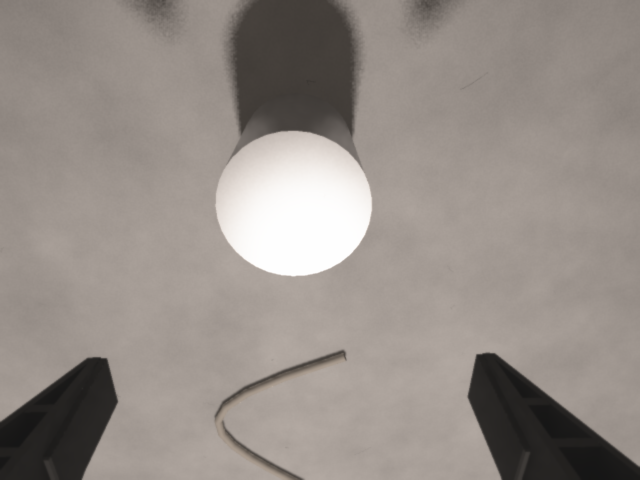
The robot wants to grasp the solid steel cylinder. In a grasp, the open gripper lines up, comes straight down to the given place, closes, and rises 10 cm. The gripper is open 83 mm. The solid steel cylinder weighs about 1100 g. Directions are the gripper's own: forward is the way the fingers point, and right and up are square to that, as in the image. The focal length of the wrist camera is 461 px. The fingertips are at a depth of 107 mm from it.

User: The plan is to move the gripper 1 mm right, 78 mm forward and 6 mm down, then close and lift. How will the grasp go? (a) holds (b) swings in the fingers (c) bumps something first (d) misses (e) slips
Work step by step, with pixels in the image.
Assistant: Open fingertips: (192, 246) and (406, 245)
Their height above the table: 48 mm
Way in: clear.
The fingers overlap it by 21 mm from their tips.
They meet a corner or a slope.
That's too steep for friction to hold.
Answer: e

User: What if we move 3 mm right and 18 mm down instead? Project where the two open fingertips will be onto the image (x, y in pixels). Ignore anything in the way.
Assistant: (140, 433) and (472, 428)

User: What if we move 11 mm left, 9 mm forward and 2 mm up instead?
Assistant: (81, 347) and (417, 343)

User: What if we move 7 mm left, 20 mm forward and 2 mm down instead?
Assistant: (115, 331) and (421, 329)
